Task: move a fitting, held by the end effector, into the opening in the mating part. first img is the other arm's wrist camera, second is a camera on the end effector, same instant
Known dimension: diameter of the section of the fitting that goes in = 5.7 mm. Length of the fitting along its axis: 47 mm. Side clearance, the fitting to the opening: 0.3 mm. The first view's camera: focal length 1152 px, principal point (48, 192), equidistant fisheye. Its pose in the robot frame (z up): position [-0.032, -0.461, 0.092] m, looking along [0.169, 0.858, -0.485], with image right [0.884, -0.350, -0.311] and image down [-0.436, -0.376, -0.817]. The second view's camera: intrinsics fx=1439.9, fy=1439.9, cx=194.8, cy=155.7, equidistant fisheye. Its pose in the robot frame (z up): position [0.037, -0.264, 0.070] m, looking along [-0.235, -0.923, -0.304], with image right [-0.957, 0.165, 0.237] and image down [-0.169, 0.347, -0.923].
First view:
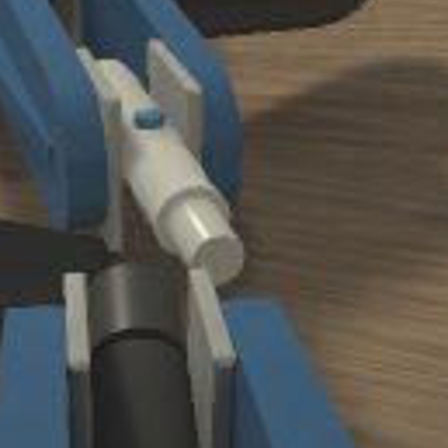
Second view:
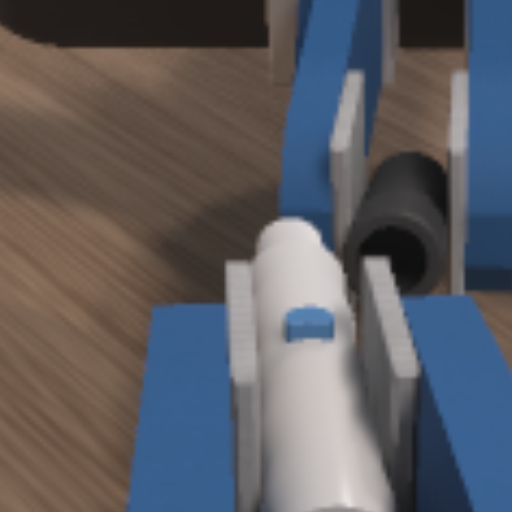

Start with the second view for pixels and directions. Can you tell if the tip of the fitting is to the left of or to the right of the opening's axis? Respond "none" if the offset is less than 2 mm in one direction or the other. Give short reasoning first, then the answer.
Tip at (289, 248), opening at (392, 261)
Gap along the axis ≈ 3.0 mm
Pushed straight in, it lands at (293, 240)
Its miss has a component of 98.7 px left
Scale that way ≈ 11.37 px/mm
Offset = 98.7 / 11.37 = 8.7 mm
So: Left
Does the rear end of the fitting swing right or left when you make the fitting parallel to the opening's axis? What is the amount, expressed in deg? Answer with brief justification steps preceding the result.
Tip at (289, 248)
30 mm back along its center line: (314, 418)
If it were straight, that would be at (227, 355)
The difference has a component of 85.9 px right
At about 14.96 px/mm, that's 85.9 / 14.96 = 5.7 mm
Its rear end leans asin(5.7 / 30) = 11° that way, so its tip points left
So: Left, 11 deg
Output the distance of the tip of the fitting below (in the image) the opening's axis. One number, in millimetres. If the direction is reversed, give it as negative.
-1.5
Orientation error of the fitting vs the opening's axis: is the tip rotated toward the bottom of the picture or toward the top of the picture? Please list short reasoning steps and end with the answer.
Tip at (289, 248)
30 mm back along its center line: (314, 418)
If it were straight, that would be at (227, 355)
The difference has a component of 61.6 px toward the bottom of the picture
At about 14.19 px/mm, that's 61.6 / 14.19 = 4.3 mm
Its rear end leans asin(4.3 / 30) = 8° that way, so its tip points toward the top of the picture
So: Up
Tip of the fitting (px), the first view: (217, 261)
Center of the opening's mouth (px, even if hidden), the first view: (131, 297)
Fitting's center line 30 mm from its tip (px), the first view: (138, 137)
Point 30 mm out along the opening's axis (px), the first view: (114, 127)
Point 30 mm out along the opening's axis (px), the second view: (362, 370)
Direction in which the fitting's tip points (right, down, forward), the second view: [0.00, -0.32, 0.95]
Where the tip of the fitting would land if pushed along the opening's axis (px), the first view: (221, 281)
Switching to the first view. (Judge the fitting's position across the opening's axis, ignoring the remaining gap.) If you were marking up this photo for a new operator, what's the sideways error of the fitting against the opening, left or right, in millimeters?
Right, 8.8 mm
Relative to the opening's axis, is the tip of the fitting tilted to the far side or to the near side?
Near side
